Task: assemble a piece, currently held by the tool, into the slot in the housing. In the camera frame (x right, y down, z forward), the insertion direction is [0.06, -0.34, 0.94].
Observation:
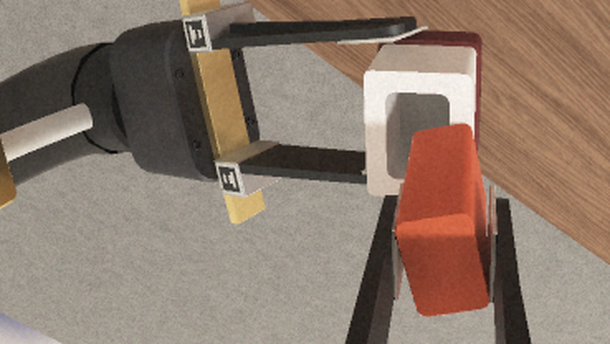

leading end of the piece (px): (449, 167)
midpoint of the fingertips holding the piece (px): (447, 217)
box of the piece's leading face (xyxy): [410, 121, 487, 211]
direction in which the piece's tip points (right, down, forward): [0.01, -0.34, 0.94]
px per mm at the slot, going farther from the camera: 2.8
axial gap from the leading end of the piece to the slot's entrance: 0.8 mm
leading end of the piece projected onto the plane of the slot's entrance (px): (449, 166)

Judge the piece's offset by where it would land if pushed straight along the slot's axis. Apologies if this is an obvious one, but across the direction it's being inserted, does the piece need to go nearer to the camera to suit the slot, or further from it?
nearer

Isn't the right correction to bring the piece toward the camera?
Yes

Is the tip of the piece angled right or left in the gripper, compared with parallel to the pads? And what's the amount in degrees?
0°

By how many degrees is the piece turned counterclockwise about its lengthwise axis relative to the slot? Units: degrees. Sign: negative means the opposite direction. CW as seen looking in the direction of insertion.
12

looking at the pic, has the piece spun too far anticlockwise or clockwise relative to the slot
anticlockwise

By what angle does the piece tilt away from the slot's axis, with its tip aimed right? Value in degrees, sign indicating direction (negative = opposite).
-3

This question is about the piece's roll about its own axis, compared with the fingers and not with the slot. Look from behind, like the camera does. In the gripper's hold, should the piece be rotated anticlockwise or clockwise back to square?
It should be rotated clockwise by 12 degrees.

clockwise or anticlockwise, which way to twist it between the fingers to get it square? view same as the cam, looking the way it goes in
clockwise

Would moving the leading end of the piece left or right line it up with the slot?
left

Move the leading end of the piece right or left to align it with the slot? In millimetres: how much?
left, 12.6 mm

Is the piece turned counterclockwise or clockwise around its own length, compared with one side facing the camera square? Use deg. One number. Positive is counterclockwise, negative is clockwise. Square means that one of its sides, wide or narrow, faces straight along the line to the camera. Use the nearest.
15
